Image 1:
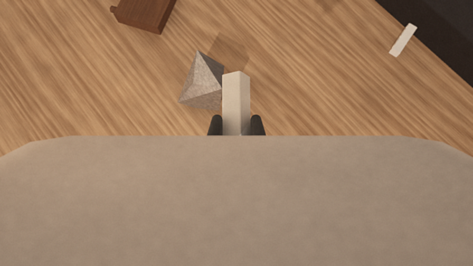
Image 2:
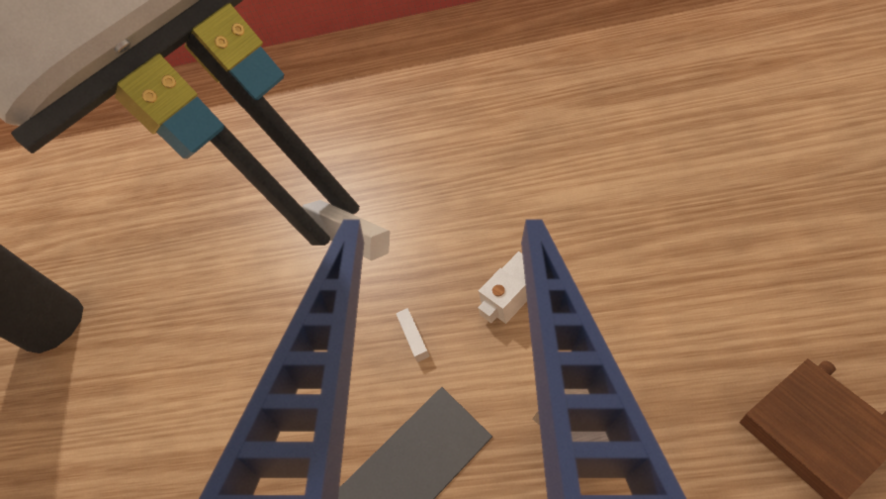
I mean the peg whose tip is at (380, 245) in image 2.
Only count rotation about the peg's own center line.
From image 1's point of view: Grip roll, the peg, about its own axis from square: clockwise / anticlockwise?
Anticlockwise
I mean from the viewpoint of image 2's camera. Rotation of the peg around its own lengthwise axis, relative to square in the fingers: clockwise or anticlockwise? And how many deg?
Clockwise, 31°
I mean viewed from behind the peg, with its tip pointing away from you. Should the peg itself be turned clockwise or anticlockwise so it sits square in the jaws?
Clockwise
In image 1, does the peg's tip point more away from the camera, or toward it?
Away
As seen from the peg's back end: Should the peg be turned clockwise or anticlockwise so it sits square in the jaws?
Clockwise
